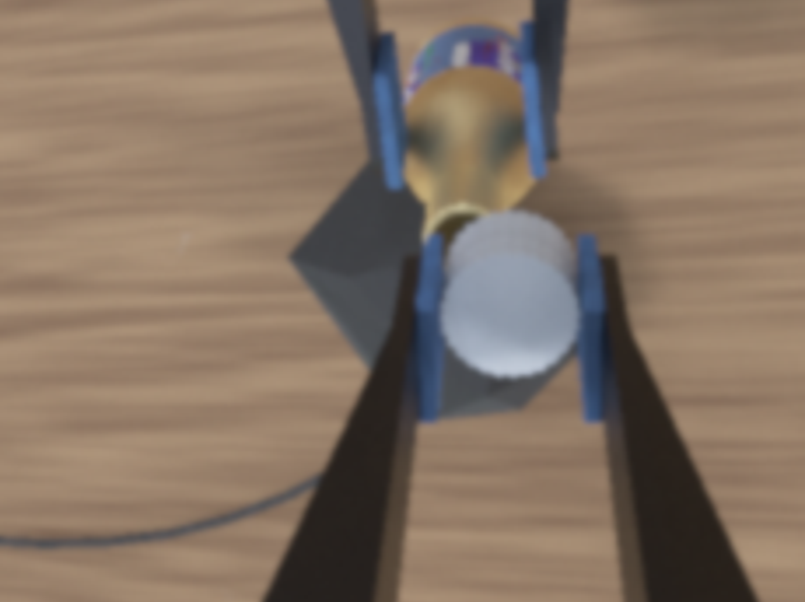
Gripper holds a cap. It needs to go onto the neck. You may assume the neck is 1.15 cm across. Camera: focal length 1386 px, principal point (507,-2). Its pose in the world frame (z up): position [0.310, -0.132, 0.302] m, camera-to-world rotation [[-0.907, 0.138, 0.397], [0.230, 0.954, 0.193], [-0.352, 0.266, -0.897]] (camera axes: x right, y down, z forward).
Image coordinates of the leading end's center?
(511,269)
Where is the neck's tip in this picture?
(463,243)
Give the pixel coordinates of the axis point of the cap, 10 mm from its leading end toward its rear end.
(510,308)
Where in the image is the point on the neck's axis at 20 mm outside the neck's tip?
(458,313)
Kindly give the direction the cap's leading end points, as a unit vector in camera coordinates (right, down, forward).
[0.02, -0.31, 0.95]
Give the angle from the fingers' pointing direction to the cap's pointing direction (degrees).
2.2
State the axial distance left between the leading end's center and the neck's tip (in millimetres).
9
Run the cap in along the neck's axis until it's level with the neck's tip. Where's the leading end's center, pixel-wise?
(511,240)
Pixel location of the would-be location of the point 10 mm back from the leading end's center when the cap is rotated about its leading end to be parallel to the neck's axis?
(511,305)
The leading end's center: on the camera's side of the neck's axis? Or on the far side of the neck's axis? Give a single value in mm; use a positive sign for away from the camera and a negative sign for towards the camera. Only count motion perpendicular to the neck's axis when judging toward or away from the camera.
-1
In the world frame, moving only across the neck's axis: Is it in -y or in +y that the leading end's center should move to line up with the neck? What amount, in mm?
1 mm -y
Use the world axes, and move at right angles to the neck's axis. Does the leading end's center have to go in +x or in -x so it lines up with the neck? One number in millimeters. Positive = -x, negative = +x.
-6
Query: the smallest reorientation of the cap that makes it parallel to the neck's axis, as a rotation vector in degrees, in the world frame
[1, -1, 1]
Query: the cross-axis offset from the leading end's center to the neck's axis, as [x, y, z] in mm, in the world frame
[6.2, -1.1, 2.4]
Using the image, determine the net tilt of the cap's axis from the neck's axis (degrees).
2.2
